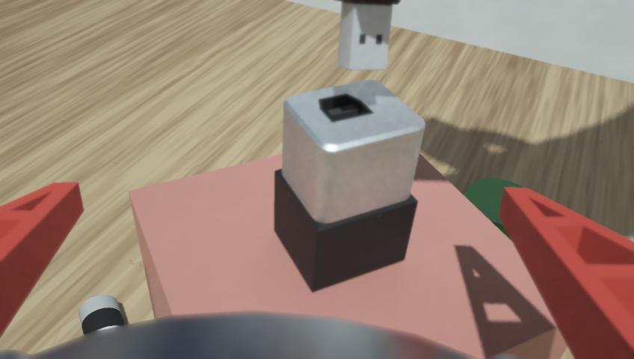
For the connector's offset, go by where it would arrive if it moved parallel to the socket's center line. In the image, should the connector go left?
Yes
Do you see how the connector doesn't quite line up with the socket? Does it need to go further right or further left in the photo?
It needs to go further left.
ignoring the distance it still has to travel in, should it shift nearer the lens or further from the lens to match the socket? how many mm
further from the lens, 3.0 mm
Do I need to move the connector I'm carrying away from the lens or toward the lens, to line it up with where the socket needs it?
I need to move it away from the lens.
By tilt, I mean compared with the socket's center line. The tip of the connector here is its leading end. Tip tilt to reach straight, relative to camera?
18° away from the camera.
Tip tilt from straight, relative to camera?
18° toward the camera.
